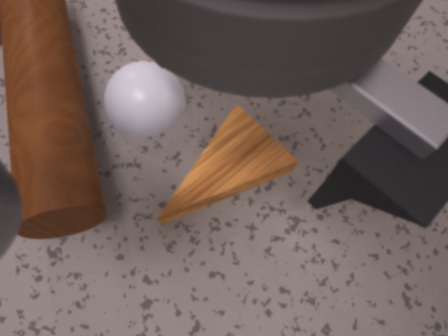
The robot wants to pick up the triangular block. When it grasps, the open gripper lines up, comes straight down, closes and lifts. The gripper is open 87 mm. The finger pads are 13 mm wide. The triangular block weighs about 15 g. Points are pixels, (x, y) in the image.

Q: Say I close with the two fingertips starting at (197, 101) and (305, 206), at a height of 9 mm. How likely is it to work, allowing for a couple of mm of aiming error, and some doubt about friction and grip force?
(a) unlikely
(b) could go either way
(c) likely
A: c
